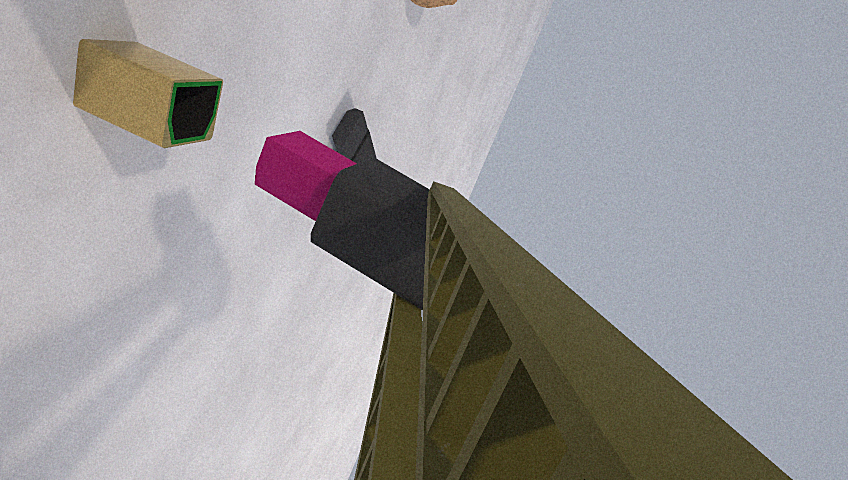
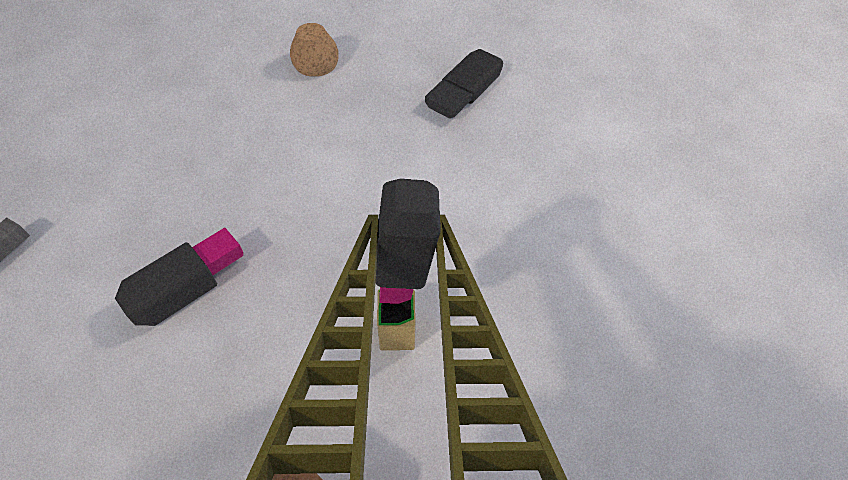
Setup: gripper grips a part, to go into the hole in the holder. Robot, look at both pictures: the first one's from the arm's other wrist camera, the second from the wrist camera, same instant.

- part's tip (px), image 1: (274, 156)
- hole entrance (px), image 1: (193, 112)
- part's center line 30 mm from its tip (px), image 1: (398, 230)
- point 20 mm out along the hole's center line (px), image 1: (271, 147)
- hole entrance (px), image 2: (396, 307)
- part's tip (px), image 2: (395, 287)
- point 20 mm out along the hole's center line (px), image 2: (395, 282)
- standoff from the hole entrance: 23 mm
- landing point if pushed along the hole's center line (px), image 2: (396, 316)
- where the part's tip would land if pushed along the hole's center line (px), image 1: (180, 114)
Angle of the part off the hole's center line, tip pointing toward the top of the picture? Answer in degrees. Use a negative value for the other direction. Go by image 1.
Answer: 6
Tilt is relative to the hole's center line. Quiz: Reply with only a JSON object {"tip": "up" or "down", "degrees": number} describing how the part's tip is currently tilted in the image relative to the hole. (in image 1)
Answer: {"tip": "up", "degrees": 6}
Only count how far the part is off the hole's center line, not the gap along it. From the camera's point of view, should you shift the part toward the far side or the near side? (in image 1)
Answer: The far side
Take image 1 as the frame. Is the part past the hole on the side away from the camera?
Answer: No
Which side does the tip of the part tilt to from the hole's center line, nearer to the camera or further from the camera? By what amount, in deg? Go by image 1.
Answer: nearer, 3°
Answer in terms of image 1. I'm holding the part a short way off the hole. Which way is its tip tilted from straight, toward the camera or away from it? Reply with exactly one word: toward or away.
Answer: toward
